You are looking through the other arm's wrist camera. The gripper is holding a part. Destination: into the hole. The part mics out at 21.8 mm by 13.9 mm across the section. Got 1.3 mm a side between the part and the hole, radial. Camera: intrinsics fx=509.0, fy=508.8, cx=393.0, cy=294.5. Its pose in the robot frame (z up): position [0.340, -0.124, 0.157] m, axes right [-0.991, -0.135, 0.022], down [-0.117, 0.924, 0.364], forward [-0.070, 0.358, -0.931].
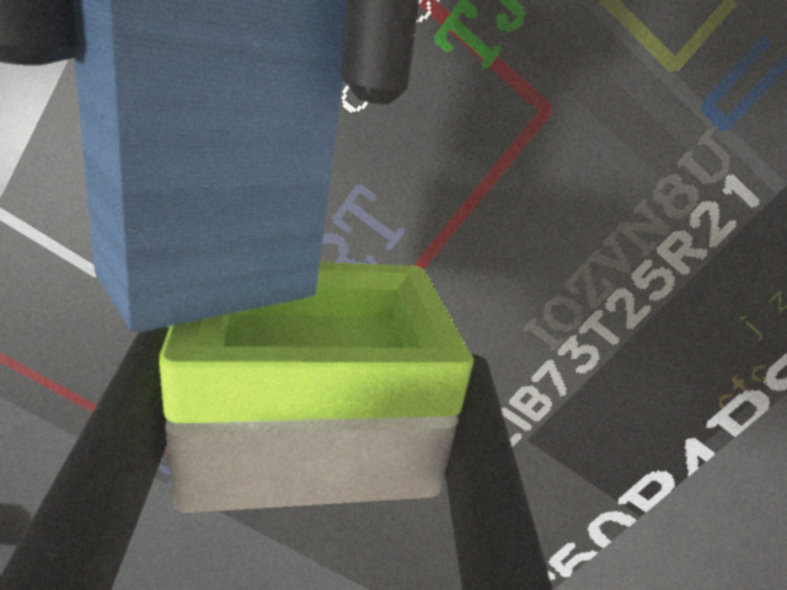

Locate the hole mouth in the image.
(320, 303)

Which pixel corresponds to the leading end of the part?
(209, 290)

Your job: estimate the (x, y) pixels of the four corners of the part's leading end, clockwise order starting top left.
(105, 281), (261, 259), (305, 298), (137, 332)

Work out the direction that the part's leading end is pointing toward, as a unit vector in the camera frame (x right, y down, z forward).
[-0.18, 0.87, 0.45]

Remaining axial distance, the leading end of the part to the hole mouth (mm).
1.5 mm

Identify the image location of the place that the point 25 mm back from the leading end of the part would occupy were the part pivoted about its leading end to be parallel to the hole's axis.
(201, 71)

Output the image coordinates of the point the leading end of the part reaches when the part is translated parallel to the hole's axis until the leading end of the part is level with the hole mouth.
(209, 300)

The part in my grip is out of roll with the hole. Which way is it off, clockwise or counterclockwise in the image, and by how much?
Counterclockwise, by 29°.

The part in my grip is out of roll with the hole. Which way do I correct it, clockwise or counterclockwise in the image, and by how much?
Clockwise, by 29°.

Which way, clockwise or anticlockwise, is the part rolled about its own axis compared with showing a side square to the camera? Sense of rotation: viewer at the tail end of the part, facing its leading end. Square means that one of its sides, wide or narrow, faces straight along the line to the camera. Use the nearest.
Anticlockwise

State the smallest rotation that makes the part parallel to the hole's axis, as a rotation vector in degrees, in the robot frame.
[-1, 0, 3]

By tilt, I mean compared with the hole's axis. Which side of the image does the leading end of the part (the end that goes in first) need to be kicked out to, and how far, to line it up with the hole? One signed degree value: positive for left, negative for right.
-3°

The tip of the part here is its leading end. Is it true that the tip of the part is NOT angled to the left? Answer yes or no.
no

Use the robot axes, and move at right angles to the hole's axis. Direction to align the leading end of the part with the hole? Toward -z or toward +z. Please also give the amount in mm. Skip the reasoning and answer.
-z, 2.7 mm

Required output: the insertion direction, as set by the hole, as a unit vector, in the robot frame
[0.00, 0.99, -0.11]

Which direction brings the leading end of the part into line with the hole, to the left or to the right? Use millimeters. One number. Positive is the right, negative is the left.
13.8
